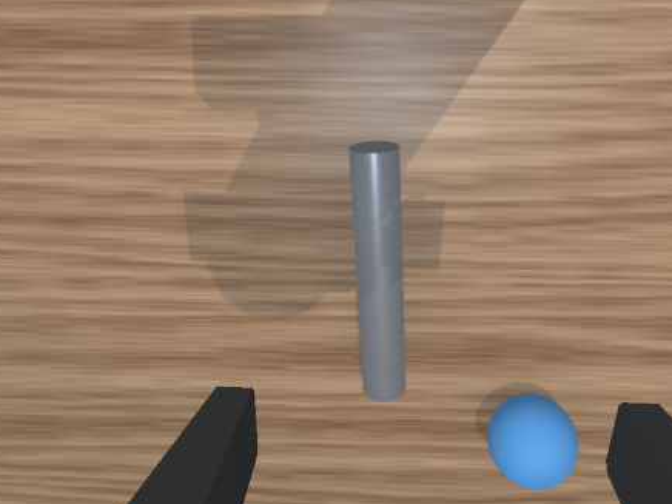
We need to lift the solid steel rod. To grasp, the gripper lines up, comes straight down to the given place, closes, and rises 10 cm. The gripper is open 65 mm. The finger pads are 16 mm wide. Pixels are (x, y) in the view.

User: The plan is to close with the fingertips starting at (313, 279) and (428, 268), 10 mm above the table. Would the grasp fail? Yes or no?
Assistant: No
